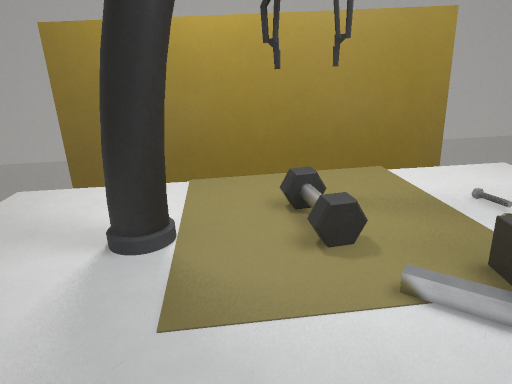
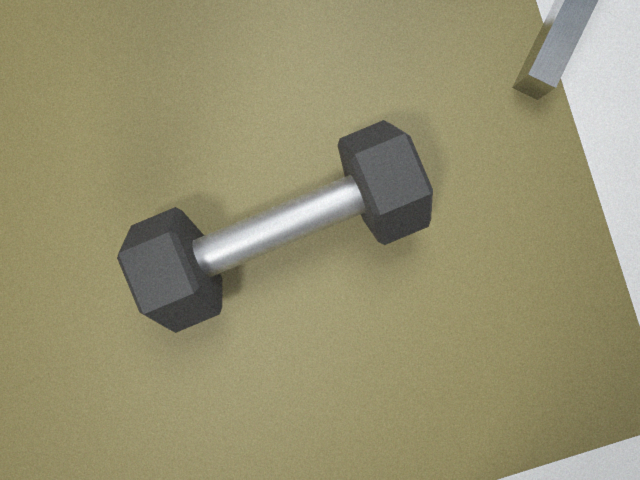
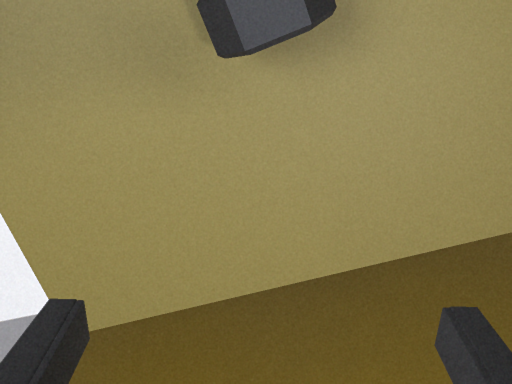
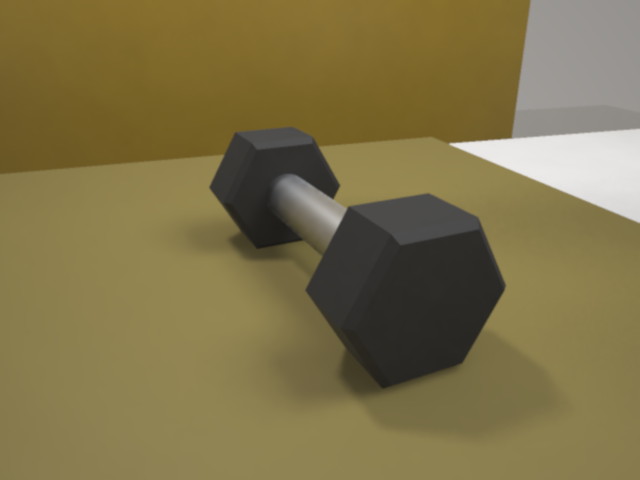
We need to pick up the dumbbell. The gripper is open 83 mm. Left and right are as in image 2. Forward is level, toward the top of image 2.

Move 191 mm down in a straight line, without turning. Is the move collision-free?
Yes.
